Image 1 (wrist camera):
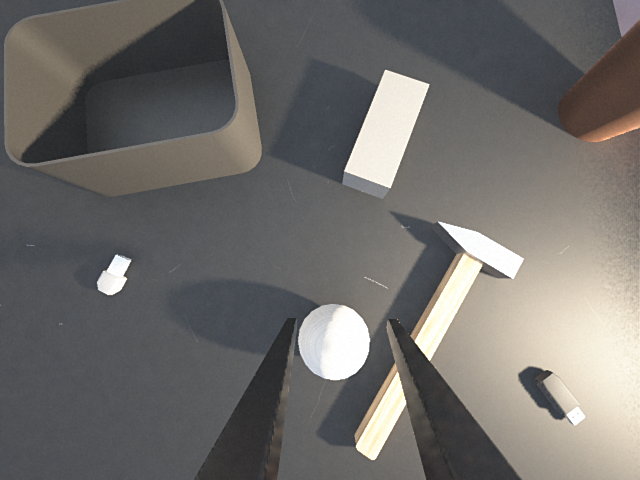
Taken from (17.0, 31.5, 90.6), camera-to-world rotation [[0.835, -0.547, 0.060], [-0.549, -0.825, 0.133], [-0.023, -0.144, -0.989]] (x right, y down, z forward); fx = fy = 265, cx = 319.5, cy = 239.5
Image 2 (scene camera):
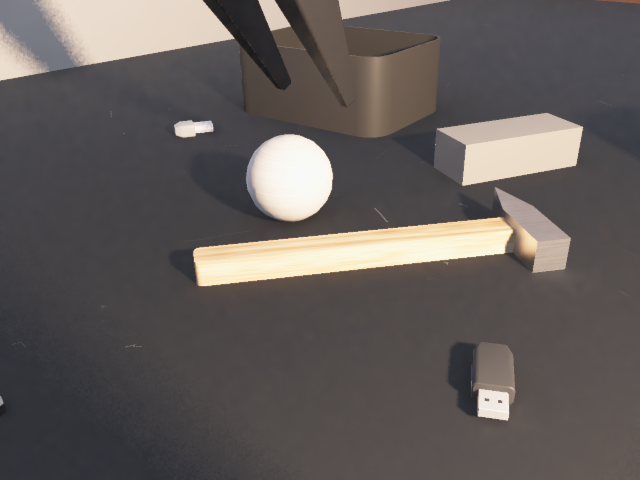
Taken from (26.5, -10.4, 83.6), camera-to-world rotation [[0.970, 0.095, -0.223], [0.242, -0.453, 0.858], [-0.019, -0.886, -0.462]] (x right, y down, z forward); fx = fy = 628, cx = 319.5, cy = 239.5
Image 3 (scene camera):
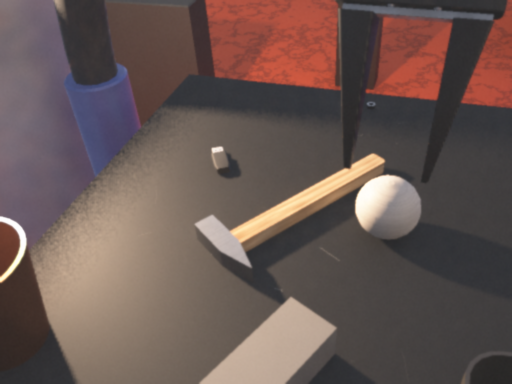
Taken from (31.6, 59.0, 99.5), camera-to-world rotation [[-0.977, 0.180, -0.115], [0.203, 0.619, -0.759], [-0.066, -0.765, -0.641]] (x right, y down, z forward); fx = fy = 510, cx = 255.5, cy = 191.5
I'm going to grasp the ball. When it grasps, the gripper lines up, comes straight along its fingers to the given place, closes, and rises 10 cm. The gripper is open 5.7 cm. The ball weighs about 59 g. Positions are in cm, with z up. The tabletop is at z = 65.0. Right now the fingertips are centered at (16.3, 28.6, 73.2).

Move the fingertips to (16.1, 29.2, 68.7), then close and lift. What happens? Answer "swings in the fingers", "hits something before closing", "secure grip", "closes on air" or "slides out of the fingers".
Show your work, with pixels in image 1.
Open fingertips: (297, 308) and (368, 309)
Their height above the table: 3.7 cm
Way in: clear.
The fingers overlap it by 2.4 cm from their tips.
They meet a corner or a slope.
That's too steep for friction to hold.
Answer: slides out of the fingers

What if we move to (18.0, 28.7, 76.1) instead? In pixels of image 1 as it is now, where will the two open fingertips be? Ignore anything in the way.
(317, 312) and (425, 313)

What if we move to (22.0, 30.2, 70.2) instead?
(353, 256) and (428, 256)

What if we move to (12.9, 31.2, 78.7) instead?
(185, 336) and (317, 338)

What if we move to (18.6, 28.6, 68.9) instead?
(326, 297) and (398, 298)
